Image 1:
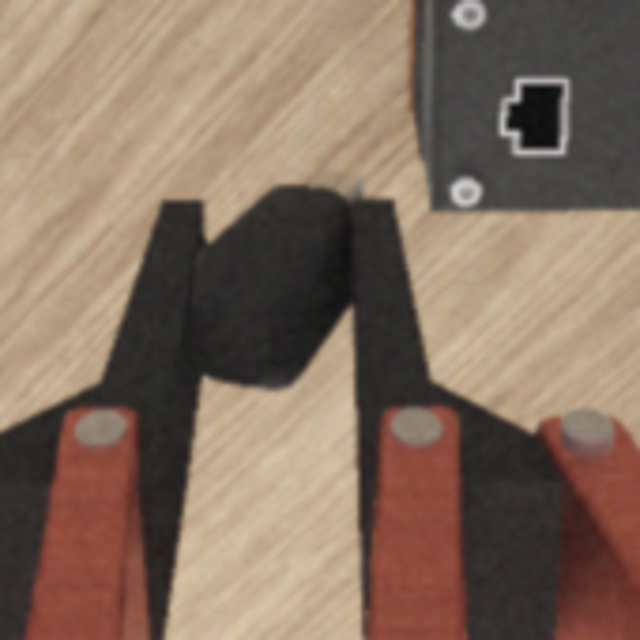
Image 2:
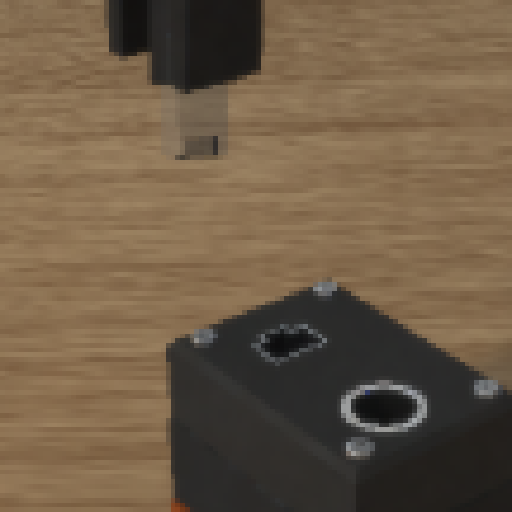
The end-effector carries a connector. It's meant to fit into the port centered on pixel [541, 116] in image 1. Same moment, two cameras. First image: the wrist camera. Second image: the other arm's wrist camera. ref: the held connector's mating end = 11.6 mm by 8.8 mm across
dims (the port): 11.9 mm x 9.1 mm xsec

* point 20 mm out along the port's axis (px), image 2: (288, 255)
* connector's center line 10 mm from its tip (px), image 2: (193, 107)
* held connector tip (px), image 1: (340, 212)

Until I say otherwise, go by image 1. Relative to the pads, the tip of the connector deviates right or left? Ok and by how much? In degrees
right, 16°
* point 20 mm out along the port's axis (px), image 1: (562, 180)
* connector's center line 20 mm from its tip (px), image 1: (295, 262)
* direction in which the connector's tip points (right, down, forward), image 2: [-0.01, 0.99, 0.14]
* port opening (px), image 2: (289, 343)
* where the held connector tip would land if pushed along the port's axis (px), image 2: (199, 280)

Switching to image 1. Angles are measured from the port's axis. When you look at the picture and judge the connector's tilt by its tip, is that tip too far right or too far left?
The tip is too far right.

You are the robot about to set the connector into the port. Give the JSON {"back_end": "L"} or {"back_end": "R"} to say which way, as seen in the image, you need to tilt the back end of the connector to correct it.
{"back_end": "R"}
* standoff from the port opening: 29 mm
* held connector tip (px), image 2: (194, 156)

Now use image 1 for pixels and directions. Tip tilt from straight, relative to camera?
15° away from the camera.

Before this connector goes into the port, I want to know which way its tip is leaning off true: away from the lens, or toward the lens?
Away from the lens
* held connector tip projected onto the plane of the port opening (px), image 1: (338, 116)

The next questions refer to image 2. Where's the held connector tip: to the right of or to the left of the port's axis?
left

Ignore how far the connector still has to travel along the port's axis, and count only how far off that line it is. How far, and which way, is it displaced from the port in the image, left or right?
18 mm left
